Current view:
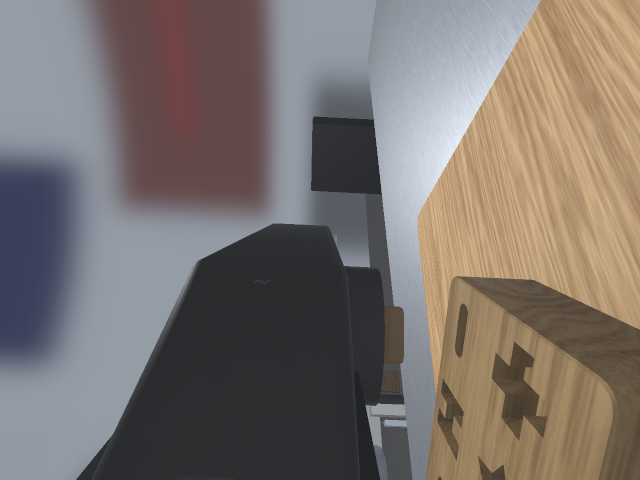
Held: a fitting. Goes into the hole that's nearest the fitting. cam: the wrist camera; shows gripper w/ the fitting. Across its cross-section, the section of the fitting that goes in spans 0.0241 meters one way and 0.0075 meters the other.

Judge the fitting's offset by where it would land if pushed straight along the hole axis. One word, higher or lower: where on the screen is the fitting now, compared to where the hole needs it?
lower

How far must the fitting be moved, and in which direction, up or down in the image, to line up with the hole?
3 mm up

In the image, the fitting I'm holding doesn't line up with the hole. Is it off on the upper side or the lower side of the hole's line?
lower
